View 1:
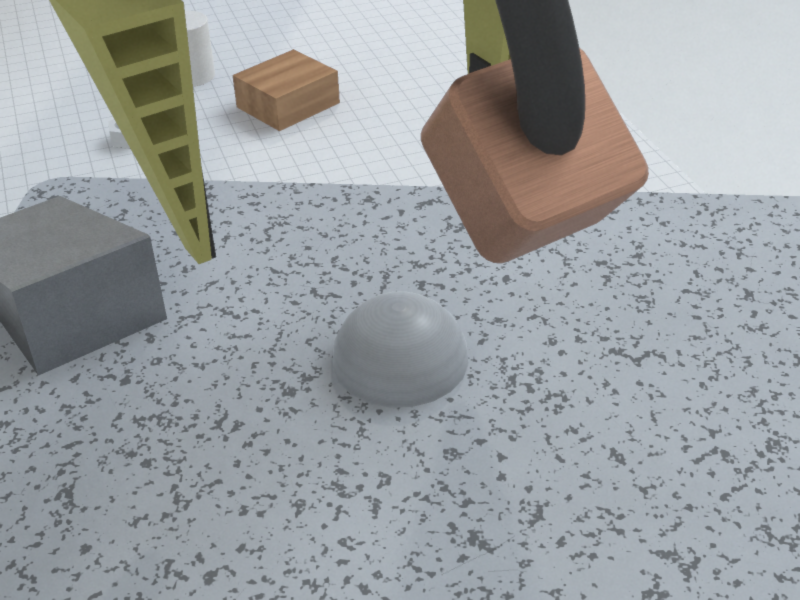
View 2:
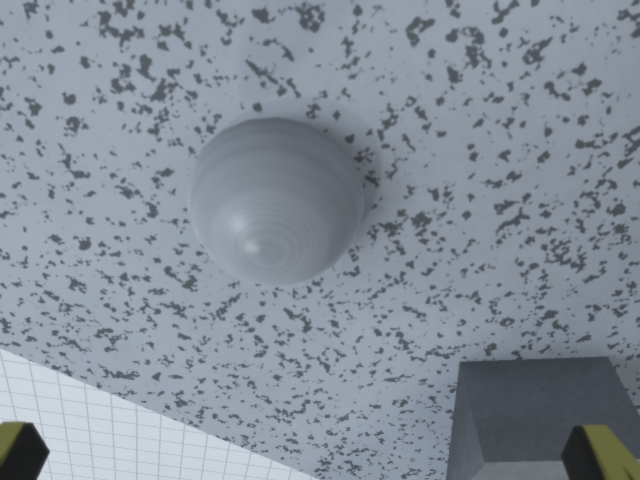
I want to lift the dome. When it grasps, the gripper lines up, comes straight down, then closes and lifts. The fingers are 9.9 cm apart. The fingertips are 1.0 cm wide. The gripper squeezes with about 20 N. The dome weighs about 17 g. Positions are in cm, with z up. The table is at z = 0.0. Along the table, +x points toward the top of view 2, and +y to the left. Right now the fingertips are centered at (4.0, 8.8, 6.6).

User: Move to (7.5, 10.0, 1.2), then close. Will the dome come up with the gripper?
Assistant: No
